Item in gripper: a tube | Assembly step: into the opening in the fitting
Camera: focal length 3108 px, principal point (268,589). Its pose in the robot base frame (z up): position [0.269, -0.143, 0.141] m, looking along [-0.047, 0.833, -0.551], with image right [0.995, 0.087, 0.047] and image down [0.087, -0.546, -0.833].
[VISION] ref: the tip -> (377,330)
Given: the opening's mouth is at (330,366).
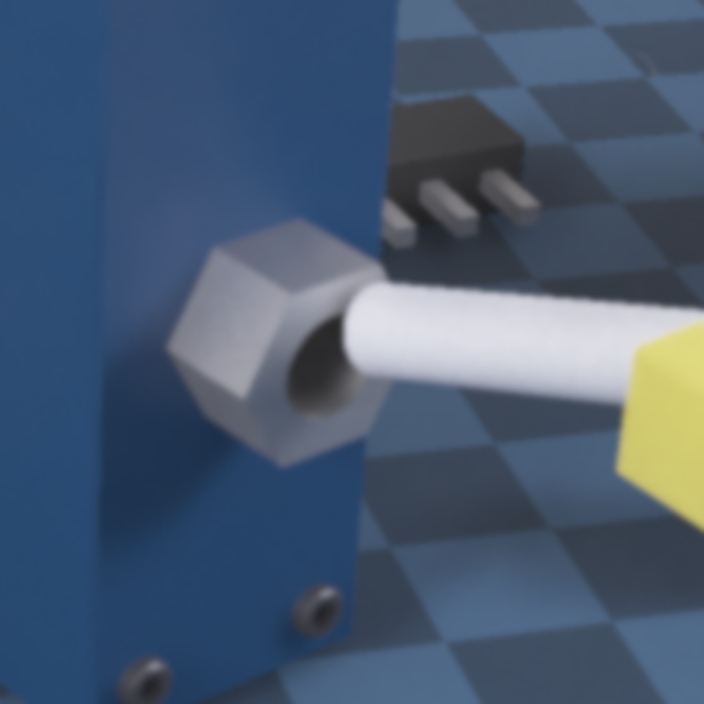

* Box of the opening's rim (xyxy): [285, 312, 375, 419]
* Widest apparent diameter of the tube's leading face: 92 px
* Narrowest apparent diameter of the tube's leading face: 64 px
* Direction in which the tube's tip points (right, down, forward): [-0.68, -0.13, 0.72]
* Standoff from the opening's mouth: 1.4 mm
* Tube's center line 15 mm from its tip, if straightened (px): (504,406)
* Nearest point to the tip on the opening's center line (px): (342,373)
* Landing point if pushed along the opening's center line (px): (366,323)
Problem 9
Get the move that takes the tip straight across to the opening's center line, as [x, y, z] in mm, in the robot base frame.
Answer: [-2.6, -2.5, -2.9]
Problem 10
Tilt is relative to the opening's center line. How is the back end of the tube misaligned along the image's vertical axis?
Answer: Tilted up
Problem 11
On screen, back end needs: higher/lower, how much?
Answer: Lower, 18°
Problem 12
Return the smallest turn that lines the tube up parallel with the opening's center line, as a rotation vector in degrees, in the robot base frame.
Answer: [13, 13, -5]
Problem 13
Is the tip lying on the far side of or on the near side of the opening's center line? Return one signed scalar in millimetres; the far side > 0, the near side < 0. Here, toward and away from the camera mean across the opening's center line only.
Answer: 1.0
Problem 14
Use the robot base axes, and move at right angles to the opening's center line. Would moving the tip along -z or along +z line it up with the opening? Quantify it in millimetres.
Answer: 2.9 mm -z
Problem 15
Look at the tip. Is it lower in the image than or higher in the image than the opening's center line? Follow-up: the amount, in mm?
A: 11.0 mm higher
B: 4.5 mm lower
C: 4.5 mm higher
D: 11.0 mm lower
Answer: C
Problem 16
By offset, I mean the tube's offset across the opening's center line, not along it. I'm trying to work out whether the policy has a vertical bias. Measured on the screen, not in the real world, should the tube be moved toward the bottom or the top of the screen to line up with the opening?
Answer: Bottom
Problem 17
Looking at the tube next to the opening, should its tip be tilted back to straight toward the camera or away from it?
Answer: Its tip should be tilted back toward the camera.
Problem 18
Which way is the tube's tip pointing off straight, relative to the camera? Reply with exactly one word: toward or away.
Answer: away
